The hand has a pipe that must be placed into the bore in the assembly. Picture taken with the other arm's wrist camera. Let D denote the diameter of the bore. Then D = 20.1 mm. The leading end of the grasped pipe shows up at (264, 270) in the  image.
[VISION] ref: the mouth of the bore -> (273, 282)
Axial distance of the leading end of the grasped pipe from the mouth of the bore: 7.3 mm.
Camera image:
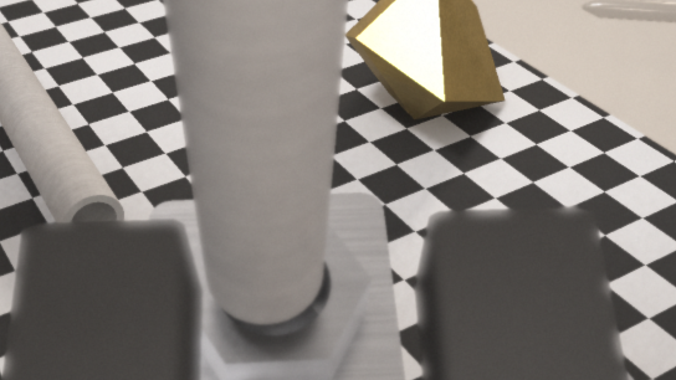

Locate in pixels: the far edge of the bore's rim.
(271, 233)

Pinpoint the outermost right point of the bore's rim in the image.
(330, 280)

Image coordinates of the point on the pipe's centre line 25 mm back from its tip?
(261, 189)

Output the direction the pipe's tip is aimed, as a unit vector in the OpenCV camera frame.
[0.00, 0.50, 0.87]

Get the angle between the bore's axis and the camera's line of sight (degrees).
29

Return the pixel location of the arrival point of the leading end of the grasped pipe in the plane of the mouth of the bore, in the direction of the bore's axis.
(265, 291)

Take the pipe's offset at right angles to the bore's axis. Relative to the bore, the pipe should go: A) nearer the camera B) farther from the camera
B

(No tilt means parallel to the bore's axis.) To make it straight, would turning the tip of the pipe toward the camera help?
Yes

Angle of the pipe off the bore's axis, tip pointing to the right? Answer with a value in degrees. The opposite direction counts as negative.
0
